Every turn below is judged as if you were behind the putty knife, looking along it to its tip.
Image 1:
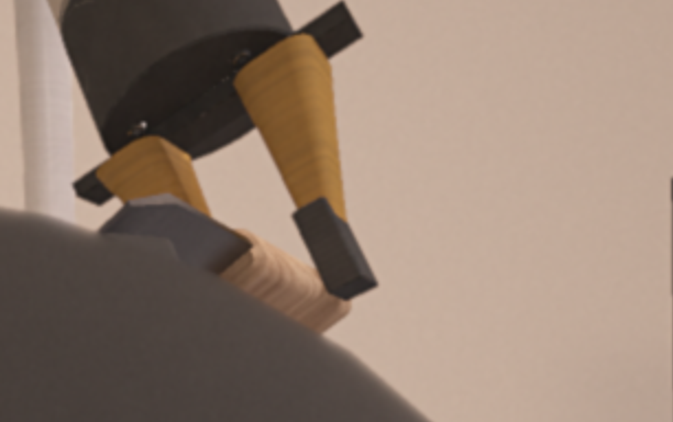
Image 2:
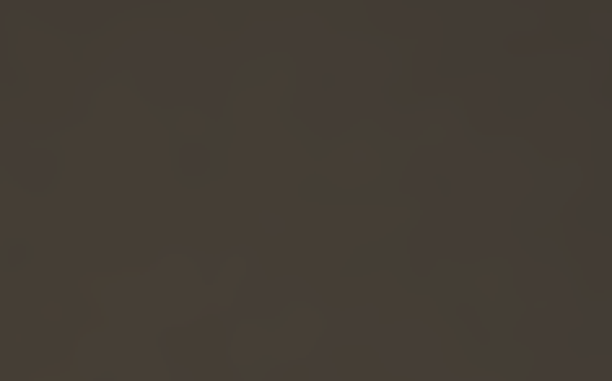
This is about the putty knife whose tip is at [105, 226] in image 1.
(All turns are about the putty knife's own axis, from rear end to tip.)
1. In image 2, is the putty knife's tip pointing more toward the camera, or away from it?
away
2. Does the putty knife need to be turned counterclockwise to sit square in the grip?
yes
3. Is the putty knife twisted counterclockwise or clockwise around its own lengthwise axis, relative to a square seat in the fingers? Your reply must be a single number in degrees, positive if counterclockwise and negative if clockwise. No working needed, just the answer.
-13
